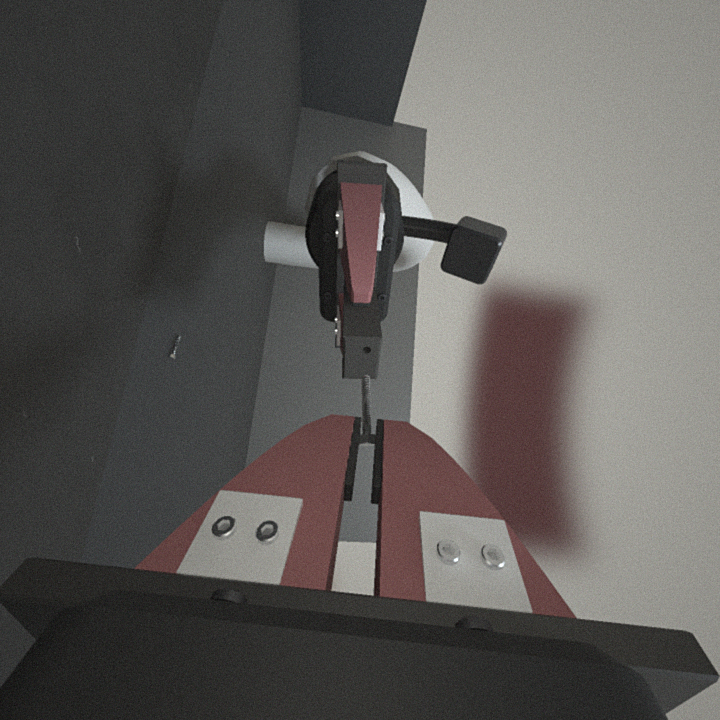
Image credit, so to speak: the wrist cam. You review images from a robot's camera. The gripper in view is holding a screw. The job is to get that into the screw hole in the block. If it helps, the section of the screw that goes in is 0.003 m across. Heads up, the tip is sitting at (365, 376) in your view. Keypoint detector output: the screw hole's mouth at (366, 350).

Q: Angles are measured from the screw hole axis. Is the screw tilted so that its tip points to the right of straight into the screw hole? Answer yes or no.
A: yes
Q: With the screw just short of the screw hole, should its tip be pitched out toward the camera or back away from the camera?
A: Back away from the camera
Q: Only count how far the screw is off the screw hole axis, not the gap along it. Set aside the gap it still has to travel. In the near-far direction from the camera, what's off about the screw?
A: It's too near the camera.
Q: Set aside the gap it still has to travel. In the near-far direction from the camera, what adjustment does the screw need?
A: Move it farther from the camera.
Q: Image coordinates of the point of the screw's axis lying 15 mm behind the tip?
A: (366, 423)
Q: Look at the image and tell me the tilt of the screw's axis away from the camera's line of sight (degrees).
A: 70
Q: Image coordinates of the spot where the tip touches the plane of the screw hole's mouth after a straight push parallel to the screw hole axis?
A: (363, 341)
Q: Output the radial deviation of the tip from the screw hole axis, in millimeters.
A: 4.1
